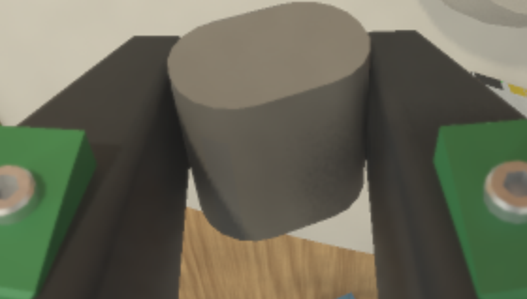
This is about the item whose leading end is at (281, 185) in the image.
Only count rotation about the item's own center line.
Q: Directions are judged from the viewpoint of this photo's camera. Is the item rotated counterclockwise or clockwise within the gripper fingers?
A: Counterclockwise
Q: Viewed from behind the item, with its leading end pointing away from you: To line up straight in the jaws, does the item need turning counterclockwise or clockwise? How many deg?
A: Clockwise, 22 degrees
